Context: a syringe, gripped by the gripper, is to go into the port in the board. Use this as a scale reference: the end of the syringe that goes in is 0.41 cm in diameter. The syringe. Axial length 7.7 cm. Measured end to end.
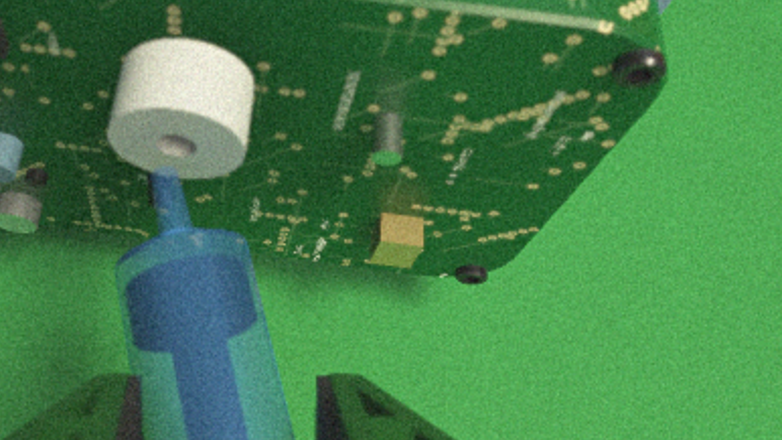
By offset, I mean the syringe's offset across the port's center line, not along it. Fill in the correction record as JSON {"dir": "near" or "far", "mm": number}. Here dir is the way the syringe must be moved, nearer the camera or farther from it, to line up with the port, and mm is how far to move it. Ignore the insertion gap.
{"dir": "near", "mm": 4}
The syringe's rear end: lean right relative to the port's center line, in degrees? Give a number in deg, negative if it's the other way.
19
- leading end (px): [163, 172]
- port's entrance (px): [176, 145]
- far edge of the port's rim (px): [174, 155]
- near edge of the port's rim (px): [178, 135]
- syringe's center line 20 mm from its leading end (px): [195, 329]
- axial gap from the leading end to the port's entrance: 2 mm
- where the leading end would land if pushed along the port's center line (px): [166, 158]
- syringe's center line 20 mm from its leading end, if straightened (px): [134, 331]
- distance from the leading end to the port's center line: 4 mm
